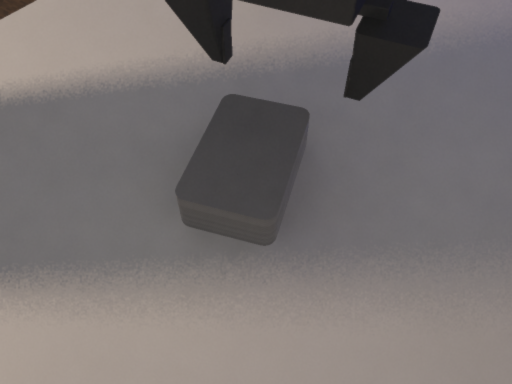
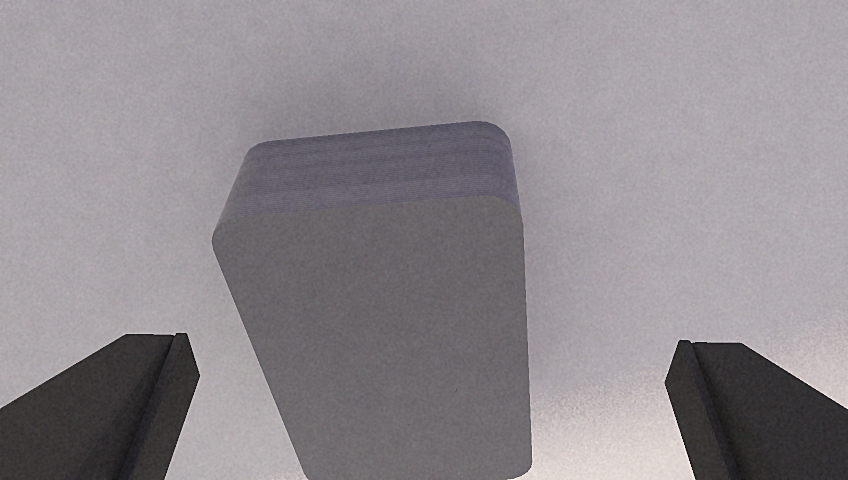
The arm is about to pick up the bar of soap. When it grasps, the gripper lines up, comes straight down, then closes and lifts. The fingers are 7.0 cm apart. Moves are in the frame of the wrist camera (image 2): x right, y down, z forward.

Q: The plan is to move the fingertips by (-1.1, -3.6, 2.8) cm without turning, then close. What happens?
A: A finger catches its edge, and pushes it aside.

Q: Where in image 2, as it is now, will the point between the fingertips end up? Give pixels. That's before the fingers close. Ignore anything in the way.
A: (371, 139)
